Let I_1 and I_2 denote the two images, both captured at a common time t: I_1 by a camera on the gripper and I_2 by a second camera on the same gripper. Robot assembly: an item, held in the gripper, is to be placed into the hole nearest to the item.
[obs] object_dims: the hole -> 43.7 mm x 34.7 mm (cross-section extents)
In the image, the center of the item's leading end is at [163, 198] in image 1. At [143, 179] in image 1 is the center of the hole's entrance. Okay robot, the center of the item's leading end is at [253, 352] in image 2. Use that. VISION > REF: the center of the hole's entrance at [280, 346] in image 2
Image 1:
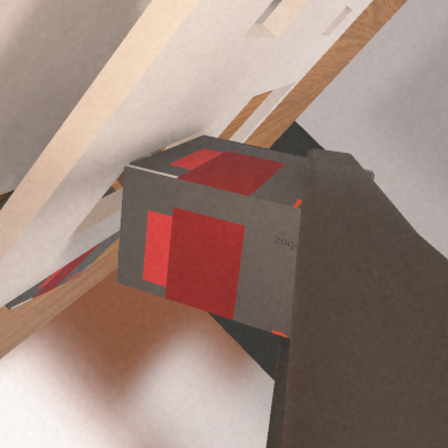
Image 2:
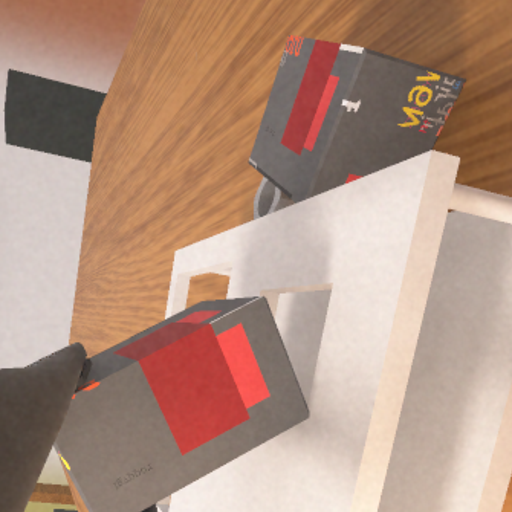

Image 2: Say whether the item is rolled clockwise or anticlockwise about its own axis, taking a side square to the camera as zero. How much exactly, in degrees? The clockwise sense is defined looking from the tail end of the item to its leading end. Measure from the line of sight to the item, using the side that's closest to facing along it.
Clockwise, 15 deg

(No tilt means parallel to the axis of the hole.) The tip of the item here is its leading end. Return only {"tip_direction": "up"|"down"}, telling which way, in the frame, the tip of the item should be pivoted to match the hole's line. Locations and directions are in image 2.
{"tip_direction": "down"}

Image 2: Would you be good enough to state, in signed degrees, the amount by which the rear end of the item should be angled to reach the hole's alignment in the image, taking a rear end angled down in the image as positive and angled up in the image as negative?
-34°

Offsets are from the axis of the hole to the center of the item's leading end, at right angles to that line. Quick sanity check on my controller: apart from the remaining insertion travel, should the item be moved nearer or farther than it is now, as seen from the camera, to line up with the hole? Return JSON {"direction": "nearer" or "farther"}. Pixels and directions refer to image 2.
{"direction": "farther"}

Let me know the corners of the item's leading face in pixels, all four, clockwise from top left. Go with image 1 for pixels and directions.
[124, 167], [199, 137], [191, 220], [116, 276]

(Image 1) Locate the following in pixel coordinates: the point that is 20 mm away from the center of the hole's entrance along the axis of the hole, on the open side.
[186, 222]

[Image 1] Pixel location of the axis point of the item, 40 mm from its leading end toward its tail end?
[283, 229]

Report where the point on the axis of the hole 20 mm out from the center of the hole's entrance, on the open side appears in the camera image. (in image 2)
[217, 336]

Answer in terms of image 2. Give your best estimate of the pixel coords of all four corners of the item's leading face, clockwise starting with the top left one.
[206, 302], [266, 298], [309, 412], [243, 392]

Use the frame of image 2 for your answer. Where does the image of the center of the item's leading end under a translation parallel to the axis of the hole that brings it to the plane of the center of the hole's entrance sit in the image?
[284, 356]

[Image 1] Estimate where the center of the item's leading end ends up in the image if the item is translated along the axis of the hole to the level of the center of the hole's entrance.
[142, 176]

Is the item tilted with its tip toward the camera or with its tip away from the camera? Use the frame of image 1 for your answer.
It's tilted 23° with its tip away from the camera.

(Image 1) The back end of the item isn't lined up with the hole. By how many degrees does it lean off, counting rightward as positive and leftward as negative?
+26°

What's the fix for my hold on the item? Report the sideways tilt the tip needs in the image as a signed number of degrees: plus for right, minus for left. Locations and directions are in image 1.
26°

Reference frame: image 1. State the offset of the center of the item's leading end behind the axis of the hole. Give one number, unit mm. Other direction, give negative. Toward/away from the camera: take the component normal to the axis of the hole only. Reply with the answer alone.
-4.3
